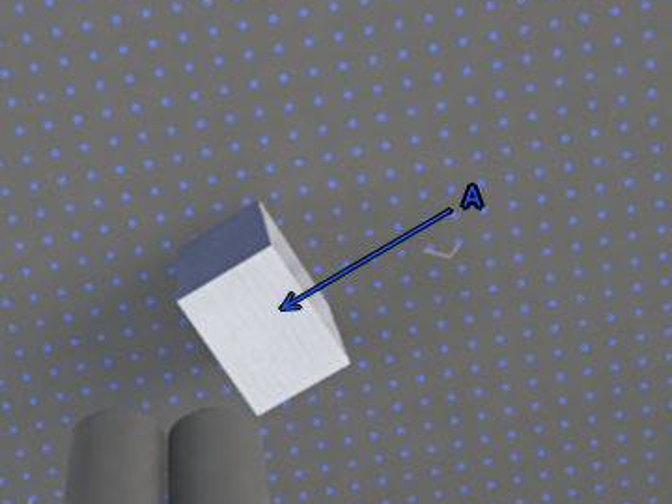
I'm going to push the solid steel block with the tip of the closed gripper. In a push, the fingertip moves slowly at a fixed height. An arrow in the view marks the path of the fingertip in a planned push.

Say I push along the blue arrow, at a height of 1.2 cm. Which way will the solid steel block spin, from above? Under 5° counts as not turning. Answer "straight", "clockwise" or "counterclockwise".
clockwise

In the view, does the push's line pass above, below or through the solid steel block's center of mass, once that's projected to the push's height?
Below it

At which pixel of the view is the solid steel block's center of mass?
(258, 302)

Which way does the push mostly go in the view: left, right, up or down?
left

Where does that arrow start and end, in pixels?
From (449, 210) to (282, 308)
